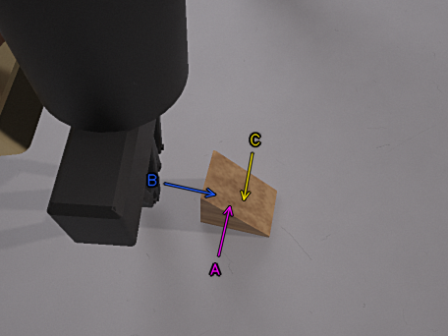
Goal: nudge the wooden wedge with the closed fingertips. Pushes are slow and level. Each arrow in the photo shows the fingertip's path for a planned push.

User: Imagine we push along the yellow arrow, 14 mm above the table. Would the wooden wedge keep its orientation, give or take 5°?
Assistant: No
